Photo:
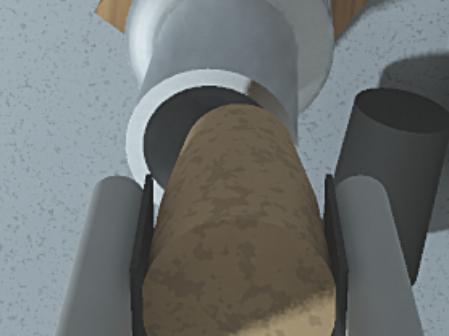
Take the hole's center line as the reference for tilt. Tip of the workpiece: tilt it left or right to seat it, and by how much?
Right by 3°

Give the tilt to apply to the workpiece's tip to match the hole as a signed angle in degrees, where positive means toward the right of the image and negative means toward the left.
+3°

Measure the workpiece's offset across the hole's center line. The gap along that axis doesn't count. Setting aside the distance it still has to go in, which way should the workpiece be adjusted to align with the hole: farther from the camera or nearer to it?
Farther

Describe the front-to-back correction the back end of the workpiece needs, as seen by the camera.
Leaning away from the camera

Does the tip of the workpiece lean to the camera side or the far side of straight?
It leans to the far side, by 2°.

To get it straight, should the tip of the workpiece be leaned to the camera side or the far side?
Lean it 2° to the camera side.

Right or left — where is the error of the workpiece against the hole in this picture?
Right

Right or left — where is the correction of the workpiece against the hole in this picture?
Left

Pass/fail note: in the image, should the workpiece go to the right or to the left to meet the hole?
To the left
